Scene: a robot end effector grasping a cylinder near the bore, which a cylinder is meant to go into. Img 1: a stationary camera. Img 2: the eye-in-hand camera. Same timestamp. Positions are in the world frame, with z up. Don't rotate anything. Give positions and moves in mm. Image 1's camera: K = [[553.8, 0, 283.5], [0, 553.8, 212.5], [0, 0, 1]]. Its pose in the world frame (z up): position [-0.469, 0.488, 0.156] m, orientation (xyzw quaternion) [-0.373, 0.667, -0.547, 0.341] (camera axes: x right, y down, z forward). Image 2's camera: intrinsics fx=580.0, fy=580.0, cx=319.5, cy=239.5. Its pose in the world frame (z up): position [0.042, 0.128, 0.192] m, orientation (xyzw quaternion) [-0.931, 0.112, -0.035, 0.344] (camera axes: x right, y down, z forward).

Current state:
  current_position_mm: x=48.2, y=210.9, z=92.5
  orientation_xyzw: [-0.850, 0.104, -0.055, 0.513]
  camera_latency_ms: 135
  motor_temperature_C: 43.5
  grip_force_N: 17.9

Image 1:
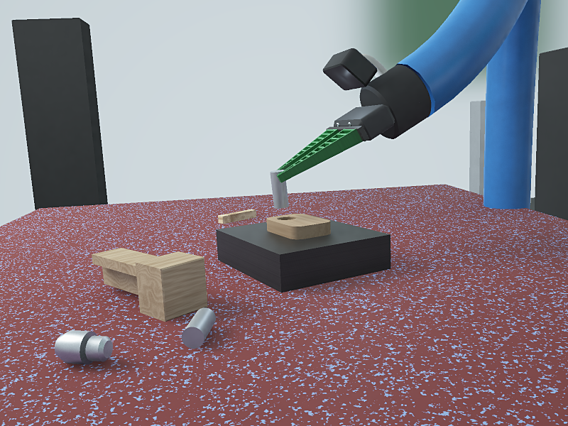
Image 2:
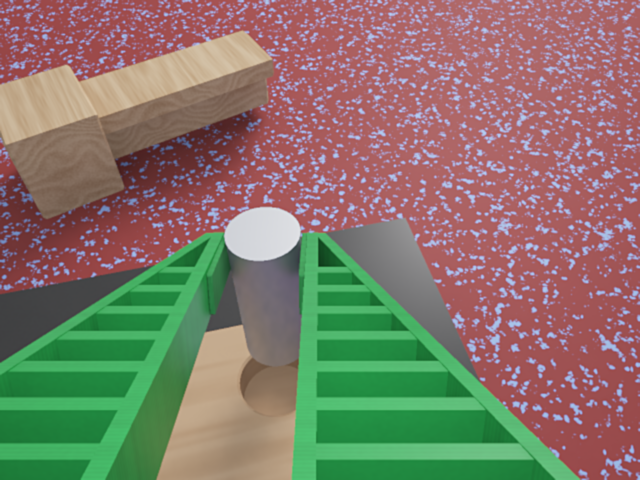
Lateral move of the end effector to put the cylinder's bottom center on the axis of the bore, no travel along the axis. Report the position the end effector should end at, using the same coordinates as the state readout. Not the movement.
x=46.3, y=206.5, z=92.5
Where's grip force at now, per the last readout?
17.9 N
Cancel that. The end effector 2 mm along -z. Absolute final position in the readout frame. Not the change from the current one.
x=48.2, y=210.9, z=90.5
